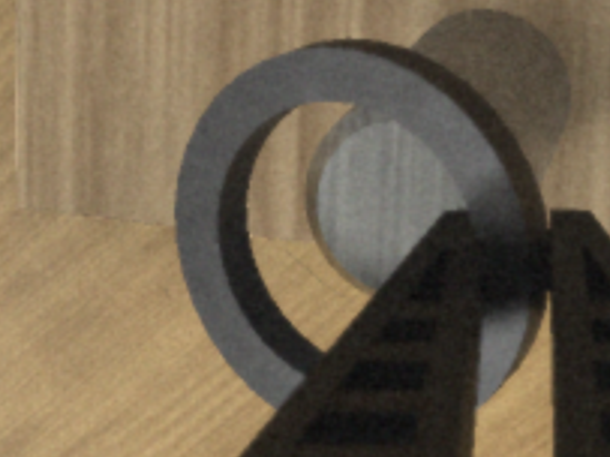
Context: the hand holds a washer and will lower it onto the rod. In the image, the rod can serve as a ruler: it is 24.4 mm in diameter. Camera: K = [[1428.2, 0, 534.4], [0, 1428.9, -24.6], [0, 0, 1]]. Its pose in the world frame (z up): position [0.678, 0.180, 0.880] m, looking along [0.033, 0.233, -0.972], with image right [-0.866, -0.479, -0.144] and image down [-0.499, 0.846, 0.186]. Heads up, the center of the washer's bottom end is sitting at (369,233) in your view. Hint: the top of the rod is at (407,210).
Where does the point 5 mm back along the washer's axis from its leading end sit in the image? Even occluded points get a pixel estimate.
(345,248)
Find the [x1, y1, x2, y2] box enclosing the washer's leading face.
[206, 38, 552, 421]
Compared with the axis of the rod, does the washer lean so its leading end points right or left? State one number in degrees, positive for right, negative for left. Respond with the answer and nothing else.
15
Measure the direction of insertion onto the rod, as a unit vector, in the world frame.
[0.00, 0.00, -1.00]
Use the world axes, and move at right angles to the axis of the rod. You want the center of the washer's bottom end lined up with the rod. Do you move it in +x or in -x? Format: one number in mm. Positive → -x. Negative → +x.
2
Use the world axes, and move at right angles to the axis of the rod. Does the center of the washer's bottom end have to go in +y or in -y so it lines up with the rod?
-y
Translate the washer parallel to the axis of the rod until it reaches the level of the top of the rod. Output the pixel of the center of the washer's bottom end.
(386,209)
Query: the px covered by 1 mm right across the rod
9.0
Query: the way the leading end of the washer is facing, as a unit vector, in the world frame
[-0.24, -0.10, -0.97]
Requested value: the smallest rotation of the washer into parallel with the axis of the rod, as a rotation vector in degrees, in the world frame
[6, -14, 0]
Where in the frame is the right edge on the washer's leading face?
(552,261)
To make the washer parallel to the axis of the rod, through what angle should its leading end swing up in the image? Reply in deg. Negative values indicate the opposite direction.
2
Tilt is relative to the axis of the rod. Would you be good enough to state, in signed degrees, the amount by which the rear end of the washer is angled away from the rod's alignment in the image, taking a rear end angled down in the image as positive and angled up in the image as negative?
-2°
